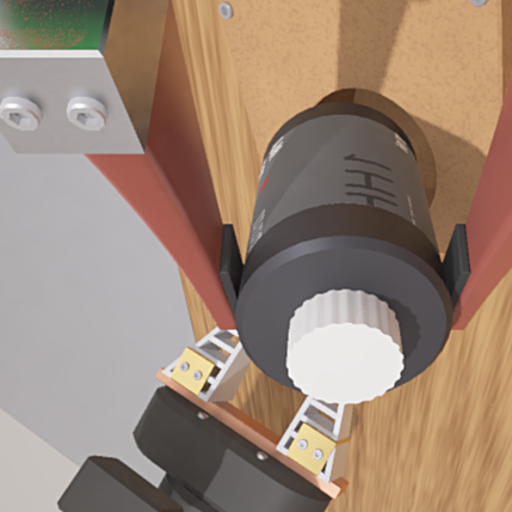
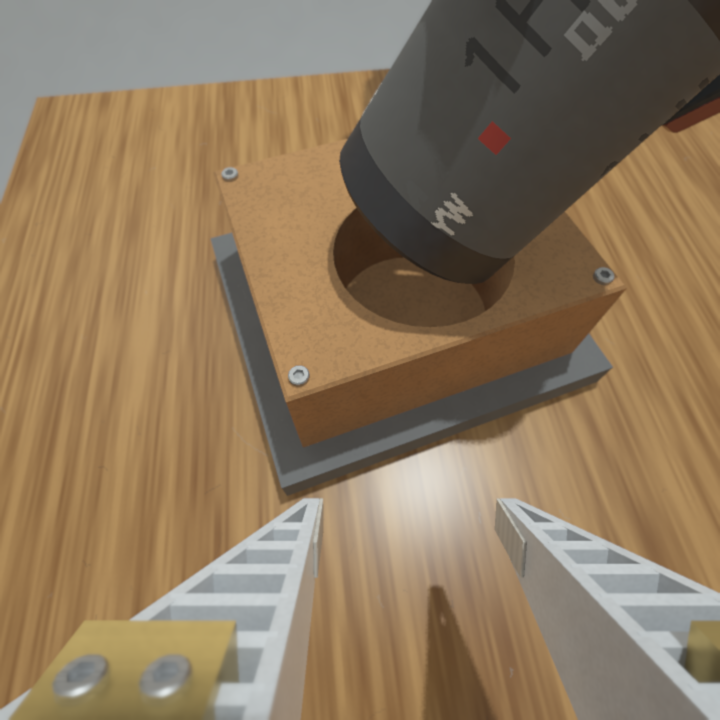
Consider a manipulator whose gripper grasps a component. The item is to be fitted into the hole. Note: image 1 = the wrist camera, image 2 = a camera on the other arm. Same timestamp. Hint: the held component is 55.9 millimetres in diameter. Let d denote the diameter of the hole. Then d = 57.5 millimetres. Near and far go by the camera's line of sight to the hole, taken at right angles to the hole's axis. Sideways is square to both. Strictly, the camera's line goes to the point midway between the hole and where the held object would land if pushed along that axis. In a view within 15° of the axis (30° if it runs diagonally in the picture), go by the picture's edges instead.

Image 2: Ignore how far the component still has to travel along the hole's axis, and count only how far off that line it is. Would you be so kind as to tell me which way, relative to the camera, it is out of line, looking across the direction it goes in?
Away from the camera
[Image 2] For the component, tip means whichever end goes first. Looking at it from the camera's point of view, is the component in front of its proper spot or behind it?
behind
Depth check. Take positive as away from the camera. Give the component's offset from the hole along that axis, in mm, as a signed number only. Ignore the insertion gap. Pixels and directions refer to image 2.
+1
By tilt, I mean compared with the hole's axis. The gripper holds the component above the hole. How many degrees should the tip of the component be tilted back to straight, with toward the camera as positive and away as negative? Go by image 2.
-17°
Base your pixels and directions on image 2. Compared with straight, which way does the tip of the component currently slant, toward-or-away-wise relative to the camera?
Toward the camera
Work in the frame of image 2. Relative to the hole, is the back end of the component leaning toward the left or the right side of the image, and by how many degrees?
Toward the right side, 30 degrees
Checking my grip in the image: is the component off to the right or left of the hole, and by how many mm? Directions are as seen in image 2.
Left, 3 mm
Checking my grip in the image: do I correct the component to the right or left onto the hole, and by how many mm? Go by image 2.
Right, 3 mm
